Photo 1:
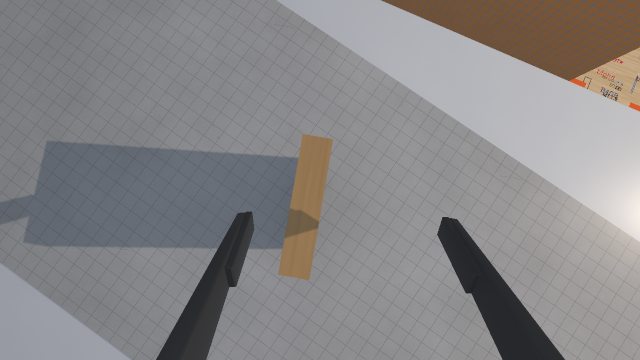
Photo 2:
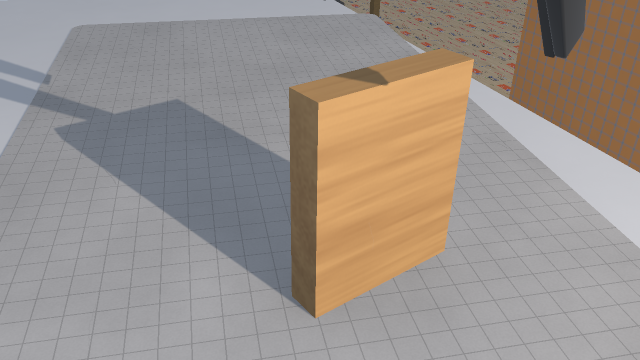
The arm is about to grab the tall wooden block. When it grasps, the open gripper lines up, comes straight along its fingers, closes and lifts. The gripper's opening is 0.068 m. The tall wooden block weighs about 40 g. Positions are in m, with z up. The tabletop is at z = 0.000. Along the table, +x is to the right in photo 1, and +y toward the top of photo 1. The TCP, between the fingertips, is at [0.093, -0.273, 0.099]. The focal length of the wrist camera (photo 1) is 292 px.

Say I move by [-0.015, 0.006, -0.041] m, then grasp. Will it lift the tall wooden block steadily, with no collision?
Yes

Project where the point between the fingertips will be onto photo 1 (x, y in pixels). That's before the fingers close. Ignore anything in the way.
[309, 203]

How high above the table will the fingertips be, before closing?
0.058 m

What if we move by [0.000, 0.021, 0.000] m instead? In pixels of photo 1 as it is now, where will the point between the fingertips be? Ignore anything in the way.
[346, 164]

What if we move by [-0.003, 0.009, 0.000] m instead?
[338, 197]
